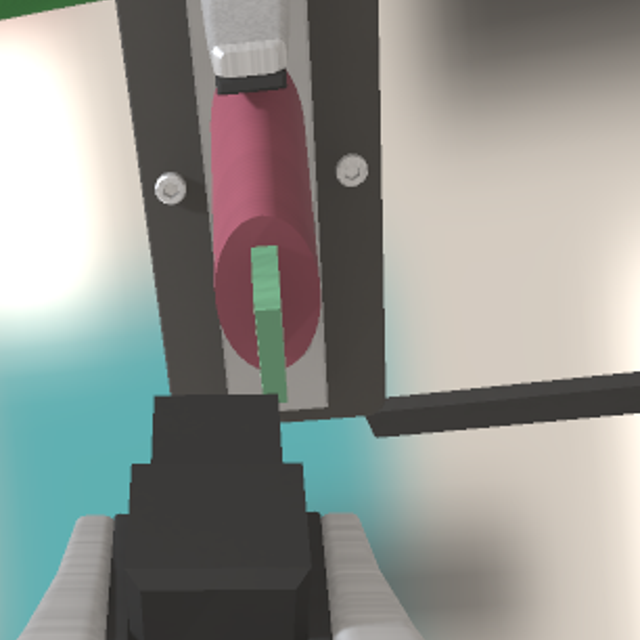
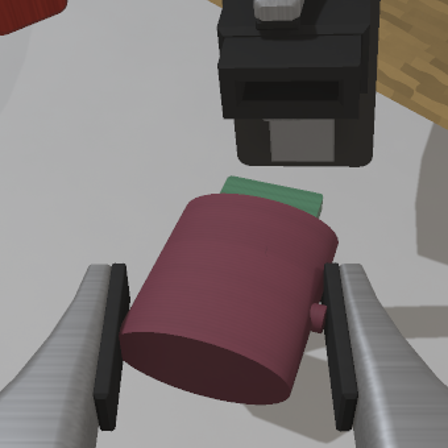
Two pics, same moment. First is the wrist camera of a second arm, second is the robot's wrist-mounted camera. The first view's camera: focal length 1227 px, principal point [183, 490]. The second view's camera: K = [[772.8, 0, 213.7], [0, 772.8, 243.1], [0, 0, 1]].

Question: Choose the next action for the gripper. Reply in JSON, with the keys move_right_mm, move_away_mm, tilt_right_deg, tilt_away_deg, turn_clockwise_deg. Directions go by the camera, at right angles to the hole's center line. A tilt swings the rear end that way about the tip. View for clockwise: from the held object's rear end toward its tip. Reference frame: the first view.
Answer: {"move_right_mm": -6.1, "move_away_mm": 0.7, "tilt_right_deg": 0, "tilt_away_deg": 10, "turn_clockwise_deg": -5}
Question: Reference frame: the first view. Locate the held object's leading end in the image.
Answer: [271, 358]
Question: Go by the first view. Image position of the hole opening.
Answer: [217, 488]
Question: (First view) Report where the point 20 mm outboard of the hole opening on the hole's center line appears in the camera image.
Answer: [215, 361]
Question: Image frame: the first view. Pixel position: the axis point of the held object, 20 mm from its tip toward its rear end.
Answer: [264, 230]
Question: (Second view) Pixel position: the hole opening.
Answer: [288, 93]
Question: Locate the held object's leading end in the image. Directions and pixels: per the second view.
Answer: [275, 190]
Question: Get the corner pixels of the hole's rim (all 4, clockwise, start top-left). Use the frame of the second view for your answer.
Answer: [239, 84], [338, 83], [338, 103], [241, 103]
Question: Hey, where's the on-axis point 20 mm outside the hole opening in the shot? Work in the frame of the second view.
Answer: [278, 164]
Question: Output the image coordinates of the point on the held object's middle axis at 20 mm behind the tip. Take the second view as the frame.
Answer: [238, 276]
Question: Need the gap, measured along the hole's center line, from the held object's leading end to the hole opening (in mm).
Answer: 19.2 mm
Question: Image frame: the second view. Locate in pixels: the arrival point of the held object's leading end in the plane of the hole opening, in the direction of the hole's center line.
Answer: [284, 122]
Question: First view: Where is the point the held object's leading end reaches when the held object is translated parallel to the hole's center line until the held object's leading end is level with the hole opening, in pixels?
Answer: [279, 481]
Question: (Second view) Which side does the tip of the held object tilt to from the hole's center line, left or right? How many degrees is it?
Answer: Right, 10 degrees
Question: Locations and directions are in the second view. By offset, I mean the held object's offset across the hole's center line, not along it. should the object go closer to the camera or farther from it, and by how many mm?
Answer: closer to the camera, 6.1 mm
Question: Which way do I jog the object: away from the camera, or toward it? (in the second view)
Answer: toward
